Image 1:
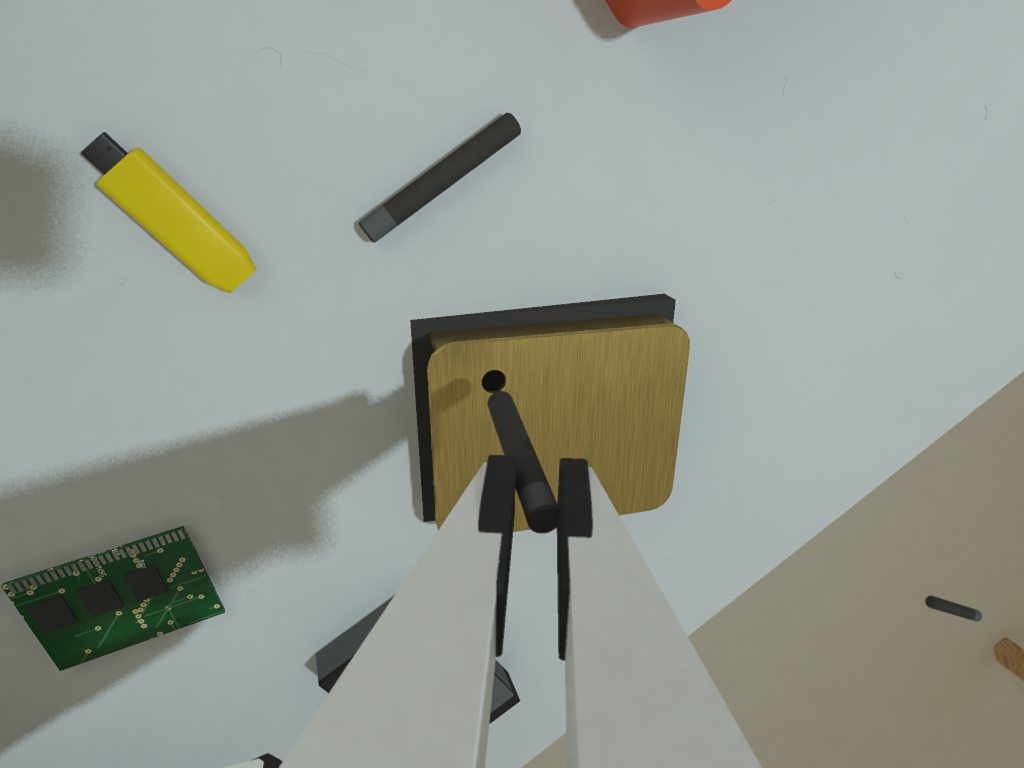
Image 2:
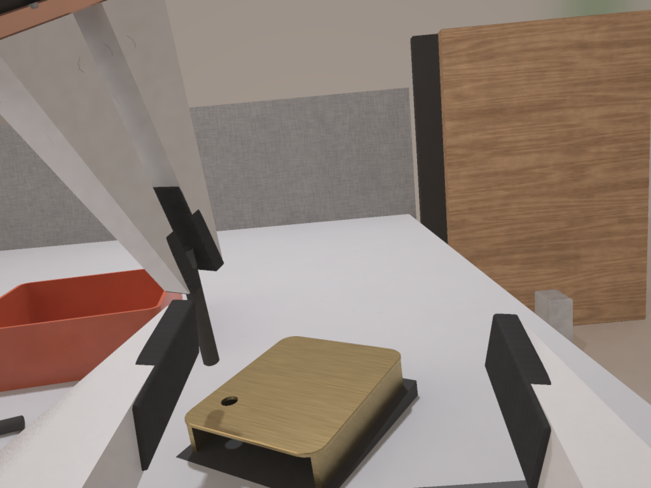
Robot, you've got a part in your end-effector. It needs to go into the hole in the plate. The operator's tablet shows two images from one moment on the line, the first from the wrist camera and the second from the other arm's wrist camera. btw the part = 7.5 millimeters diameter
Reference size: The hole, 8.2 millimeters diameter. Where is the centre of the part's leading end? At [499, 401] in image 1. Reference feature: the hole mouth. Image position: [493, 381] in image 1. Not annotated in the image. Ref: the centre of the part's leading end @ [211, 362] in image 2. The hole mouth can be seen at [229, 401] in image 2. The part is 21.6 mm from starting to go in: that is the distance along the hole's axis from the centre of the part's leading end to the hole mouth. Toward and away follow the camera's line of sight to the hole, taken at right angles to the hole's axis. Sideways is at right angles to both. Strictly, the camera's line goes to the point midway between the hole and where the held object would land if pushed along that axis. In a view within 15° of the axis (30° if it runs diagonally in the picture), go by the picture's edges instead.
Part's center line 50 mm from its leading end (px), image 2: [187, 262]
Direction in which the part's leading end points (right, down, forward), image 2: [0.15, 0.93, 0.33]
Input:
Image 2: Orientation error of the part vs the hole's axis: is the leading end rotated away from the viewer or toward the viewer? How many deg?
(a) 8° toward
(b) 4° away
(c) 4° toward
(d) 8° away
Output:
b
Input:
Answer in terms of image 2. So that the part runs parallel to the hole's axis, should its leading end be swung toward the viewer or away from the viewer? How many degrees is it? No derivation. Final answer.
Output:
Toward, 4°
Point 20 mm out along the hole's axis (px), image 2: [221, 363]
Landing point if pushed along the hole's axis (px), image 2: [220, 403]
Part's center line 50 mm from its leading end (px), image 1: [538, 502]
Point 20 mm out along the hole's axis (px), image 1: [508, 407]
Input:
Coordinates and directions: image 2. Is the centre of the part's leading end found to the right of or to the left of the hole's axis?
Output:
Left
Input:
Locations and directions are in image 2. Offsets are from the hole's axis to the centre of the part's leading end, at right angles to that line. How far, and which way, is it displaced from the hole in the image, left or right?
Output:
4.3 mm left
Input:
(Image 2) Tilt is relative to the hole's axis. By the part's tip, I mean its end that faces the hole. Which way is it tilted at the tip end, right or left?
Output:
right
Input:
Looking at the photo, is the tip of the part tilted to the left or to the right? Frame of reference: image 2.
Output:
To the right.
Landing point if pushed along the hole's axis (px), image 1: [484, 373]
